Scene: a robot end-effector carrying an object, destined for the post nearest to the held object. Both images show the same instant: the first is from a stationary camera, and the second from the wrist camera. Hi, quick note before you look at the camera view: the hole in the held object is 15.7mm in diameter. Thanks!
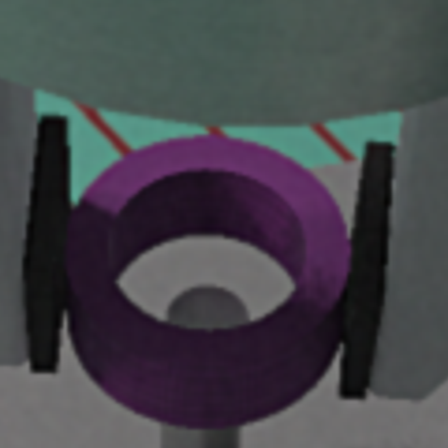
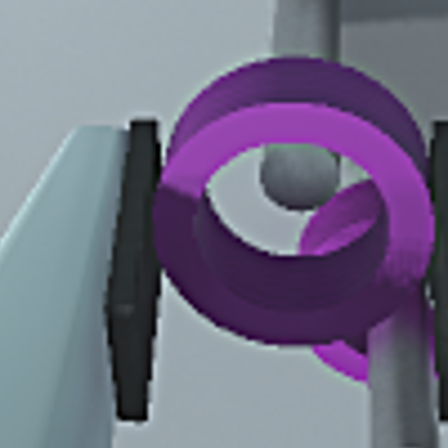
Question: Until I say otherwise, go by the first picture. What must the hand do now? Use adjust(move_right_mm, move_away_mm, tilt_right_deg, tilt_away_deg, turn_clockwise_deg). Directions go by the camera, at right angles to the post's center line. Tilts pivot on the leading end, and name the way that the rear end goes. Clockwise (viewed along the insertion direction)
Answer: adjust(0.2, -0.3, 1, -1, 0)
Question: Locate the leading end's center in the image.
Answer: (205, 314)
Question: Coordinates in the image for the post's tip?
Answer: (207, 320)
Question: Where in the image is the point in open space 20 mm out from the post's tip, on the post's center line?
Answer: (216, 177)
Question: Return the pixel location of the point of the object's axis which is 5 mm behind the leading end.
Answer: (206, 278)
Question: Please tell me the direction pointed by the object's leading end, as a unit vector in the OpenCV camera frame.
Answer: [-0.01, 0.61, 0.80]
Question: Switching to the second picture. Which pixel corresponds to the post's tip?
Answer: (300, 177)
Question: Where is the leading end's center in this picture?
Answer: (297, 176)
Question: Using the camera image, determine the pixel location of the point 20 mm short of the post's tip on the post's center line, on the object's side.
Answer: (294, 305)
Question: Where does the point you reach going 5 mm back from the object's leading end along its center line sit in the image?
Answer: (294, 204)
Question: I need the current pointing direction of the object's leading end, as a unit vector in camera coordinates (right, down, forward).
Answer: [0.02, -0.29, 0.96]
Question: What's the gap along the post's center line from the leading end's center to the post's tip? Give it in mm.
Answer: 0.5 mm
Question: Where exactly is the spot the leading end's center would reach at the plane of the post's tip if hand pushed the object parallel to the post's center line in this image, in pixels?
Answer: (297, 174)
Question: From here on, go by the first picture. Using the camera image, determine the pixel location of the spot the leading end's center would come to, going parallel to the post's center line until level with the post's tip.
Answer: (205, 317)
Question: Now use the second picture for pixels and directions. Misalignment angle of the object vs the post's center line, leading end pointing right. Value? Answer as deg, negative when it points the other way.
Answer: 1
